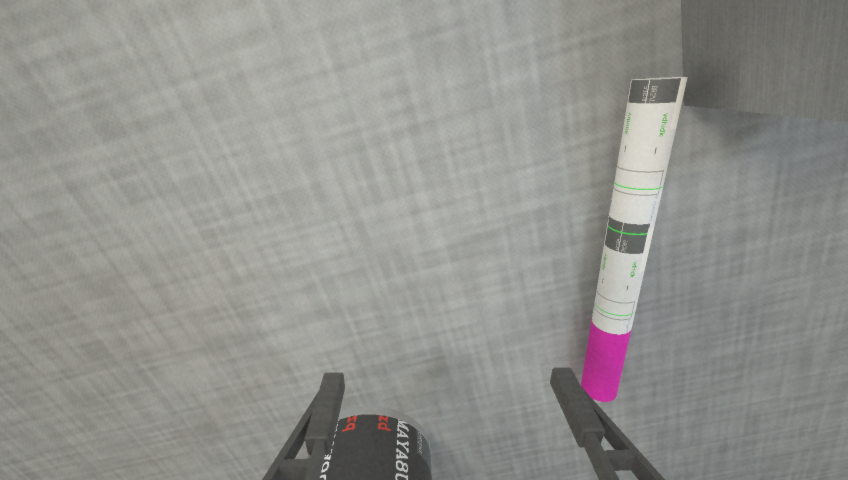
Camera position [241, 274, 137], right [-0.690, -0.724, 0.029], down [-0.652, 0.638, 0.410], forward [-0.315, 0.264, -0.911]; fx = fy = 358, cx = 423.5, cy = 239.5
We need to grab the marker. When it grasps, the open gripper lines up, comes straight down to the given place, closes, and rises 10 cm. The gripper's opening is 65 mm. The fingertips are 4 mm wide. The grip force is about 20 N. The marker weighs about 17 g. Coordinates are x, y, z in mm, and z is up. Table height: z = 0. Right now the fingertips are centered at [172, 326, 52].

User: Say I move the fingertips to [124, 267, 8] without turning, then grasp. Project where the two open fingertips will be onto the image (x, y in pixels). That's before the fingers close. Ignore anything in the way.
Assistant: [541, 284] and [692, 281]

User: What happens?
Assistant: It's held firmly, and lifts cleanly.
